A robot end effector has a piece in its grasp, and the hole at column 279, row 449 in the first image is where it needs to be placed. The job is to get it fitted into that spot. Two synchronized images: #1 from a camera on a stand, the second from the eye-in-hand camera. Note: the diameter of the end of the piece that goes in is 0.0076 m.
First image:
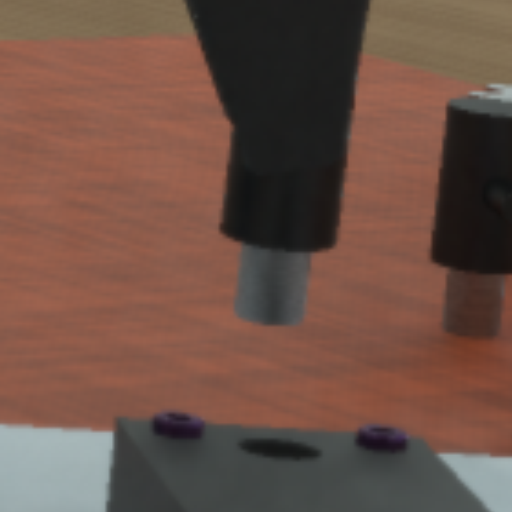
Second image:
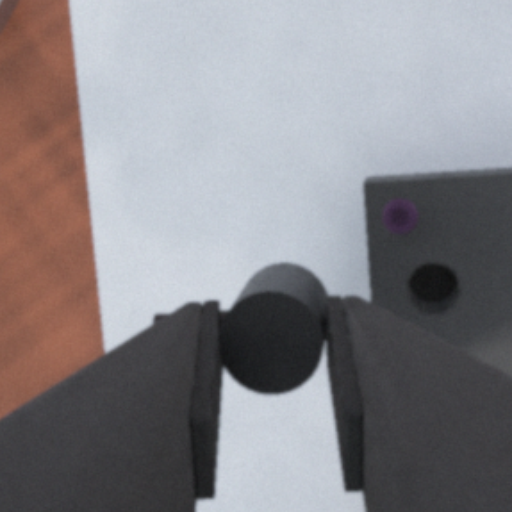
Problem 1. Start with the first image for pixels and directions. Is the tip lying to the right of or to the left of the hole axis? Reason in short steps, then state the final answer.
Tip at (268, 316), hole at (279, 449)
Gap along the axis ≈ 9.4 mm
Pushed straight in, it lands at (258, 402)
Its miss has a component of 25.5 px left
Scale that way ≈ 9.54 px/mm
Offset = 25.5 / 9.54 = 2.7 mm
=> Left
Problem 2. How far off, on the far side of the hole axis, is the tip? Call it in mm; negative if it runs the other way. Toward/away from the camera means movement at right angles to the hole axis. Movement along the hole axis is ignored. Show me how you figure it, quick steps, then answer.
Tip at (268, 316), hole at (279, 449)
Gap along the axis ≈ 9.4 mm
Pushed straight in, it lands at (258, 402)
Its miss has a component of 44.2 px to the far side
Scale that way ≈ 2.09 px/mm
Offset = 44.2 / 2.09 = 21.1 mm
=> 21.1
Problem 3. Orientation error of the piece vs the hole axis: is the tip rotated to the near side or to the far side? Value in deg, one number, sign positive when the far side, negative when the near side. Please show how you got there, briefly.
Tip at (268, 316)
10 mm back along its center line: (279, 226)
If it were straight, that would be at (278, 225)
The difference has a component of 0.9 px to the near side
At about 1.75 px/mm, that's 0.9 / 1.75 = 0.5 mm
Its tail end leans asin(0.5 / 10) = 3° that way, so its tip points to the far side
=> 3
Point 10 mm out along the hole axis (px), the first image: (289, 355)
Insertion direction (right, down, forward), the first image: [-0.10, 0.98, 0.17]
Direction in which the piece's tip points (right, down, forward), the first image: [-0.10, 0.97, 0.23]
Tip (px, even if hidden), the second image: (289, 294)
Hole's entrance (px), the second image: (433, 289)
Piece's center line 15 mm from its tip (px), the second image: (281, 316)
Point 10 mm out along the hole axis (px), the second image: (434, 302)
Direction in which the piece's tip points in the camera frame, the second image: [0.05, -0.13, 0.99]
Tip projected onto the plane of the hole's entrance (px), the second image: (297, 282)
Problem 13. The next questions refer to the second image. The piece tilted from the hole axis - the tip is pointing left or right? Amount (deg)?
3 degrees left
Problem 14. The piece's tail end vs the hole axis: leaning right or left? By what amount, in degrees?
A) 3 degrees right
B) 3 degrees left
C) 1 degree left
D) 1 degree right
A
